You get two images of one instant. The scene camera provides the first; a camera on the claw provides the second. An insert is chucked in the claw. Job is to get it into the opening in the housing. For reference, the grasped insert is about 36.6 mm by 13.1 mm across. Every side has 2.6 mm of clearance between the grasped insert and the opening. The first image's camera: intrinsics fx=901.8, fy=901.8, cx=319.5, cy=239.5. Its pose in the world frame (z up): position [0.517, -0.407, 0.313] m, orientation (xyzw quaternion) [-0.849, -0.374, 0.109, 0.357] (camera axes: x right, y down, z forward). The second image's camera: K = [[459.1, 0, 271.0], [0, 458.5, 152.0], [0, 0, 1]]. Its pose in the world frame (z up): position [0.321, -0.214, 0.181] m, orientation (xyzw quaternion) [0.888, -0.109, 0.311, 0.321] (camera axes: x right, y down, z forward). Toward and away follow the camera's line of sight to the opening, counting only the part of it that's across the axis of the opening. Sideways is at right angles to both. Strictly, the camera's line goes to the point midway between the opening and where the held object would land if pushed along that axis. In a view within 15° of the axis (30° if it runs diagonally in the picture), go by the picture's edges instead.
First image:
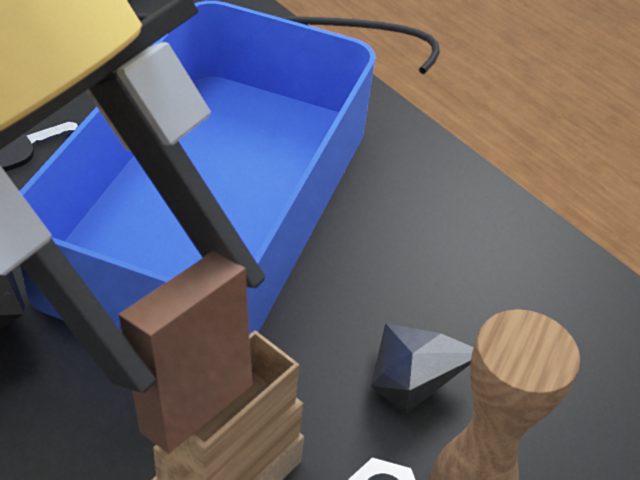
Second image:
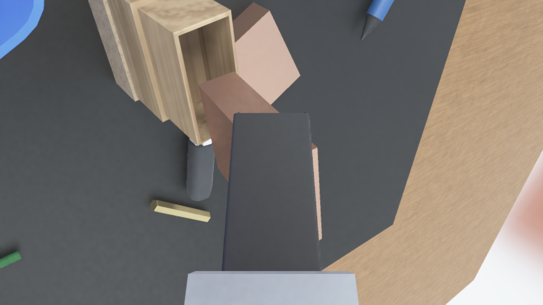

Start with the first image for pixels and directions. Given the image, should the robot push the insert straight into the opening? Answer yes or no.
No. Tilt the insert's rear end 4 deg to the right and 9 deg toward the viewer, pivoting on its leading end. Move the insert 10.7 mm to the right and 10.6 mm away from the viewer. Then guide it straight in.
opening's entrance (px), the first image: (231, 385)
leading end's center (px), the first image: (197, 407)
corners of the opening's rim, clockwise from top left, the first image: (164, 408), (255, 333), (294, 364), (204, 442)
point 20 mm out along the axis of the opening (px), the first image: (231, 348)
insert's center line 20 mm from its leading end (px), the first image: (192, 363)
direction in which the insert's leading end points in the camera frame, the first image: [0.00, 0.79, 0.62]
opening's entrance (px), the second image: (213, 83)
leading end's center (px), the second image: (225, 122)
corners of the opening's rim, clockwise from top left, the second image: (178, 35), (228, 15), (242, 120), (200, 141)
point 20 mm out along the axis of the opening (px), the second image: (249, 109)
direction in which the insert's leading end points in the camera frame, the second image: [-0.49, -0.52, 0.70]
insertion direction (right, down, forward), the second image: [-0.62, -0.50, 0.60]
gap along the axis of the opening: 3.5 mm
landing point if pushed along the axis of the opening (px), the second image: (220, 118)
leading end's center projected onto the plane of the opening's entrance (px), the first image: (197, 413)
